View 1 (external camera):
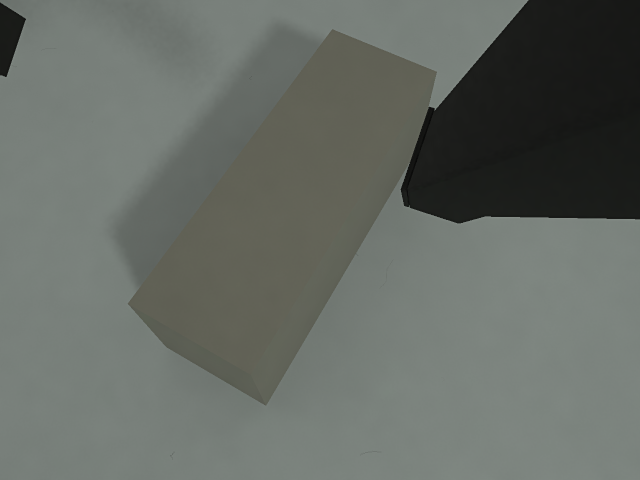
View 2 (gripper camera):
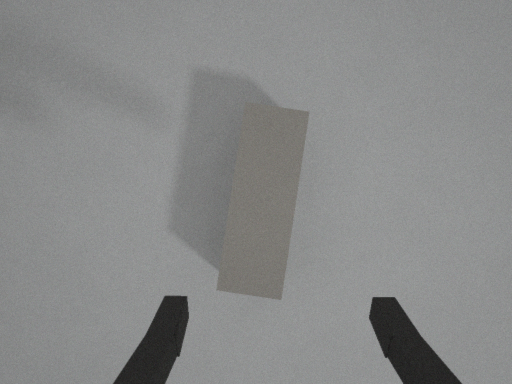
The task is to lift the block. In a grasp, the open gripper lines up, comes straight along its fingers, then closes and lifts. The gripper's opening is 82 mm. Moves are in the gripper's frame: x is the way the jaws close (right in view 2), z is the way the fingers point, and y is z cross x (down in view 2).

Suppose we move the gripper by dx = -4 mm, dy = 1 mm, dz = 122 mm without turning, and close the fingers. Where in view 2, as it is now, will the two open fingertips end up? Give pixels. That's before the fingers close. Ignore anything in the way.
[211, 196] and [316, 196]

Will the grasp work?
Yes.

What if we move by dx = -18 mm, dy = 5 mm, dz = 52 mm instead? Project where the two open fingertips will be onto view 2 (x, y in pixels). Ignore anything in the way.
[173, 251] and [311, 252]

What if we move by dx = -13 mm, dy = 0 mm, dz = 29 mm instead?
[172, 267] and [328, 268]

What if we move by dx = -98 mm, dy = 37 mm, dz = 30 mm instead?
[30, 319] and [173, 320]

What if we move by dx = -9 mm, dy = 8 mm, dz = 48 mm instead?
[188, 259] and [327, 260]

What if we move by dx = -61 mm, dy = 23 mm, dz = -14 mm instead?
[46, 370] and [233, 371]

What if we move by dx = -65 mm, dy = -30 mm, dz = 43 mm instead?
[75, 203] and [230, 205]

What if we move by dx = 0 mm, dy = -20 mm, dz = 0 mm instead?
[185, 270] and [377, 271]

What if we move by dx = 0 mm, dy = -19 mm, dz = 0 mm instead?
[185, 271] and [376, 273]
